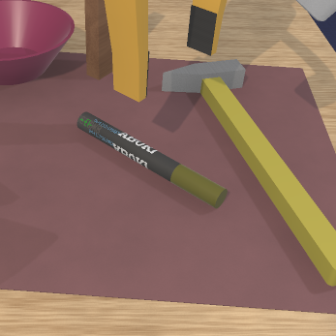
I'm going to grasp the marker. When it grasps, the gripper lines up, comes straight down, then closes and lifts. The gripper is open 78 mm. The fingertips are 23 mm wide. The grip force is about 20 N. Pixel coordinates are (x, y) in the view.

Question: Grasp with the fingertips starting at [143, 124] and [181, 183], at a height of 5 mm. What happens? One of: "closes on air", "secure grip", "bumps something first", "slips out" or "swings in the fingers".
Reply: bumps something first
